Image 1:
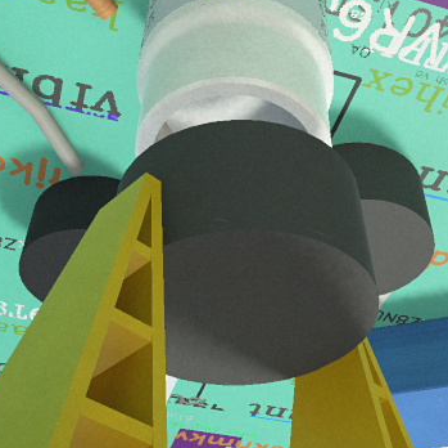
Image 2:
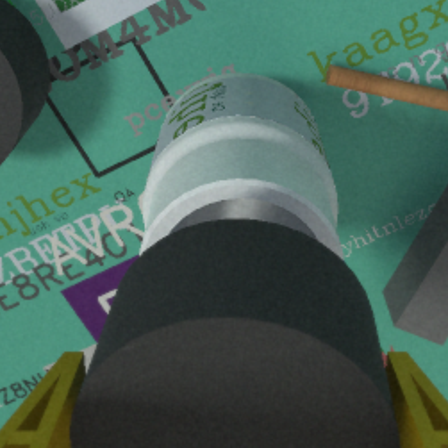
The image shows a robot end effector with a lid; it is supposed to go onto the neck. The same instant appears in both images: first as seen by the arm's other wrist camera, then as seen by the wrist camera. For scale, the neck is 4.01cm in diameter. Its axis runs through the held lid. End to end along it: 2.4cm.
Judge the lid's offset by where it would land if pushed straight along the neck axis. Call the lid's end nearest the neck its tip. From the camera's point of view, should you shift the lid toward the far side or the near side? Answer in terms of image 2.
The near side
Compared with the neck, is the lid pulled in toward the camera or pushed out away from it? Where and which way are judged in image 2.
Pushed out
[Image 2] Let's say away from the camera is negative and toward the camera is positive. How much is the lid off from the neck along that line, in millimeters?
-1.5 mm
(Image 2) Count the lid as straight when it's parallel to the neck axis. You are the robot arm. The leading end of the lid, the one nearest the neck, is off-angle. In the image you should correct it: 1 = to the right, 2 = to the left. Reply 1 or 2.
2
